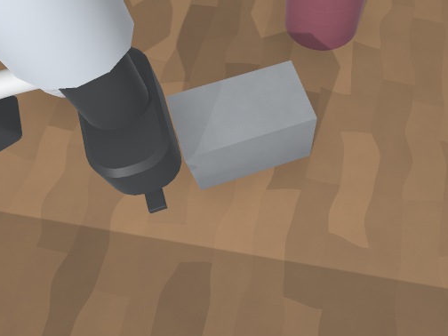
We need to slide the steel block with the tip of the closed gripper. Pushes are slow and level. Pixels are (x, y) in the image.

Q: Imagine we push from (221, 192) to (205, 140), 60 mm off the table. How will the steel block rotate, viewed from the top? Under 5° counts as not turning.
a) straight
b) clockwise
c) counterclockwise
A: b
